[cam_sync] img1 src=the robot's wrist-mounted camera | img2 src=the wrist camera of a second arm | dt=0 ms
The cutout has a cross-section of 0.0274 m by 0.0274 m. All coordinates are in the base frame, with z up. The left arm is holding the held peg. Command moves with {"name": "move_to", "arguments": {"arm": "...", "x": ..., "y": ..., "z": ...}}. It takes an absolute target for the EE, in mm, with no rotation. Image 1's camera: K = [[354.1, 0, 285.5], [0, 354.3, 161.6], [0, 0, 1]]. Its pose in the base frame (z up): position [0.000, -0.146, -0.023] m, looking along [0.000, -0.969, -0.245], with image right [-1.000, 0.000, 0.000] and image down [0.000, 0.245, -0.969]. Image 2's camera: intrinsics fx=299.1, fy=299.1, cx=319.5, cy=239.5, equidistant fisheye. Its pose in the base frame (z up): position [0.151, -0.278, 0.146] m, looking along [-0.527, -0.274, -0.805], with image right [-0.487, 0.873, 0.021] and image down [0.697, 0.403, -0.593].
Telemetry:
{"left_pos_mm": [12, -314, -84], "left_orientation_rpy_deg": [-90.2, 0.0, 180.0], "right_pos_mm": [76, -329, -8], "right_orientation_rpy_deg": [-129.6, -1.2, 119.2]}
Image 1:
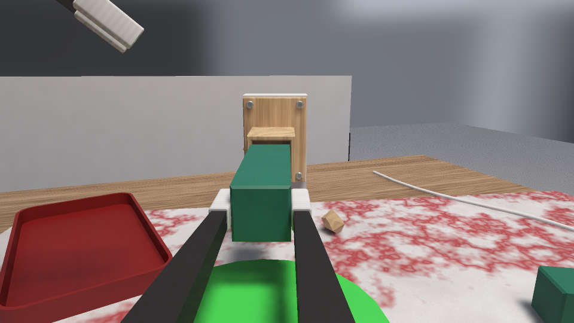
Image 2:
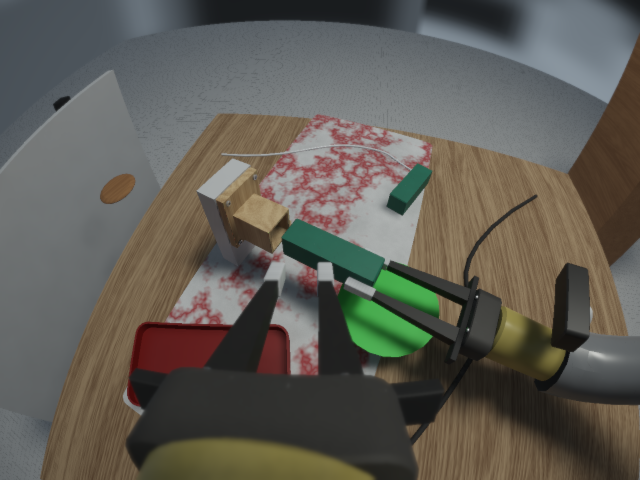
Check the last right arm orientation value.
[-129.6, -1.2, 119.2]
